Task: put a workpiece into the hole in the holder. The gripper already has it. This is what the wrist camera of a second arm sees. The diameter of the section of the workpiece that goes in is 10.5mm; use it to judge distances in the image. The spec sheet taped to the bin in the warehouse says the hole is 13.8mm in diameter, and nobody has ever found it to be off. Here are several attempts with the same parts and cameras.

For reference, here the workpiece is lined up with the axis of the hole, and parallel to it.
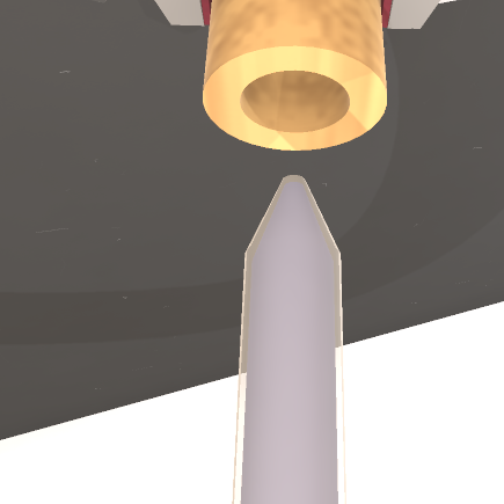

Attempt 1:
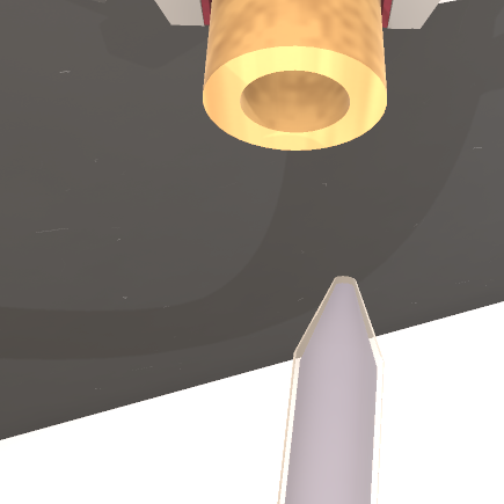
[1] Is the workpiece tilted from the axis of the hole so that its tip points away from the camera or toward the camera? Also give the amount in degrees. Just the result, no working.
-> toward, 1°
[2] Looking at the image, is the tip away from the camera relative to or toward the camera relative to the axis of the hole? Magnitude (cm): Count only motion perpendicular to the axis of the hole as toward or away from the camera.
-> away, 1.11 cm
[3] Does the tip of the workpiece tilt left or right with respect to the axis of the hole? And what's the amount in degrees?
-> right, 6°
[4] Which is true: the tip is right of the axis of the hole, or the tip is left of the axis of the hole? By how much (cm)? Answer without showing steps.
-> right, 0.60 cm
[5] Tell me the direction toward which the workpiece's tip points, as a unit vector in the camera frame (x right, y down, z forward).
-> [0.10, -0.82, 0.57]

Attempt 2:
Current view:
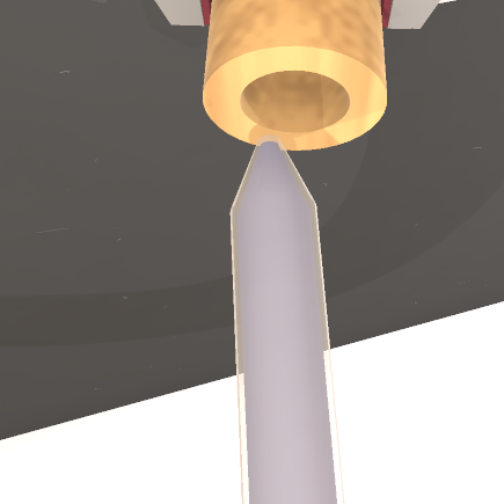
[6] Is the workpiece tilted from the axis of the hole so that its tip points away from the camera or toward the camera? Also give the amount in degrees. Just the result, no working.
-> toward, 6°
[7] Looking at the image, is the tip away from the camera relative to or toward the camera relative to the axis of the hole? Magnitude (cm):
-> away, 0.44 cm
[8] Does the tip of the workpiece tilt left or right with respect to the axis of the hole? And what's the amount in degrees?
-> left, 5°
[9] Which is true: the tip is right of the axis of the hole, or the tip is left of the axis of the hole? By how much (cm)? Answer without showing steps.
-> left, 0.32 cm
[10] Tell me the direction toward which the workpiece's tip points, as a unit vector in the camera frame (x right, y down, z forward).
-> [-0.09, -0.87, 0.48]

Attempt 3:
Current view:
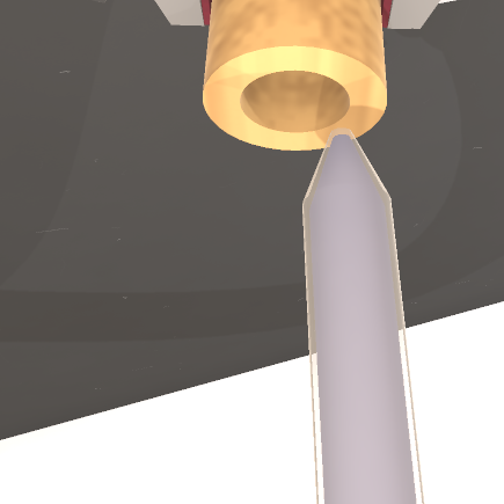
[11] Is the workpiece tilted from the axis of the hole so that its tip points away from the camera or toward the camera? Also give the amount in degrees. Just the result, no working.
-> toward, 4°
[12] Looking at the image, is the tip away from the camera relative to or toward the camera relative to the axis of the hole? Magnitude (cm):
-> away, 0.23 cm
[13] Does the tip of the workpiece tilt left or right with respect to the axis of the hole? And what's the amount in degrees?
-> left, 3°
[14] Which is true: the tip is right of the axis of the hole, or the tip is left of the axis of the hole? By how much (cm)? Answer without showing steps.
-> right, 0.57 cm
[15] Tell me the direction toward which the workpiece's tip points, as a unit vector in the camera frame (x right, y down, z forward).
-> [-0.05, -0.85, 0.52]

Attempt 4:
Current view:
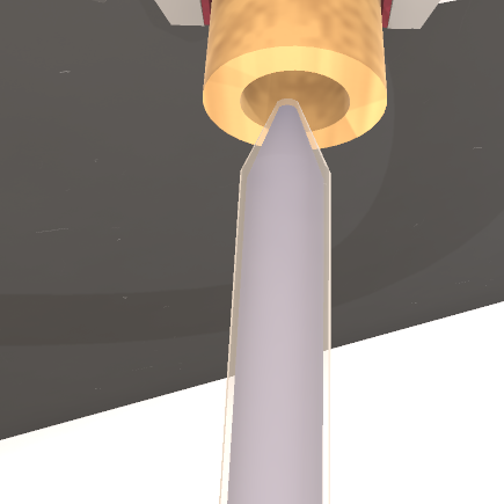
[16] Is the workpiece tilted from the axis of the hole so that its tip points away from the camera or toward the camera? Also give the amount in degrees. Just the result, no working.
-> toward, 5°
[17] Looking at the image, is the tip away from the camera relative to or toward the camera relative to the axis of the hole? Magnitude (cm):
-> toward, 0.17 cm
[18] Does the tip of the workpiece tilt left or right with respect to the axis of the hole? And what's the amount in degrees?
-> right, 1°
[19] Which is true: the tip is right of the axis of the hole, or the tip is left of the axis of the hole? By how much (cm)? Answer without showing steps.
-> left, 0.09 cm
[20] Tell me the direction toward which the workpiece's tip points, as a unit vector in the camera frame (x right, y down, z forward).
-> [0.01, -0.86, 0.51]

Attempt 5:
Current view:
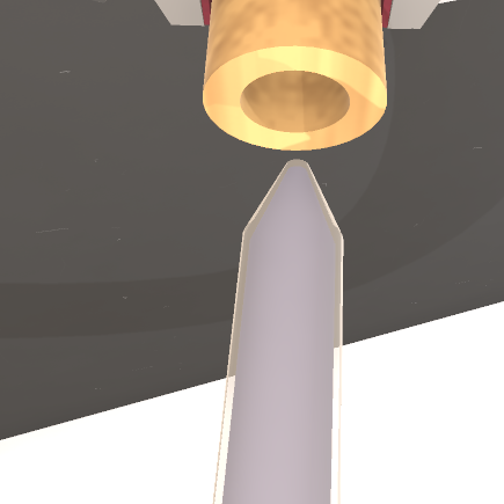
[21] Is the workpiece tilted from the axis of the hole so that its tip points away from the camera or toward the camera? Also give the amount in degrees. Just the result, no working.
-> away, 7°
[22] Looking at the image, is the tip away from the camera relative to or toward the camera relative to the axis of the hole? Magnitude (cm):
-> toward, 0.39 cm
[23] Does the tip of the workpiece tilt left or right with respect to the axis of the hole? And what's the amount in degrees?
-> right, 2°
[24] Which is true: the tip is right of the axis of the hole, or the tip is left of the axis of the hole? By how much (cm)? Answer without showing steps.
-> right, 0.04 cm
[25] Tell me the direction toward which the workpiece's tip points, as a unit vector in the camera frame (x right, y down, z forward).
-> [0.04, -0.74, 0.67]
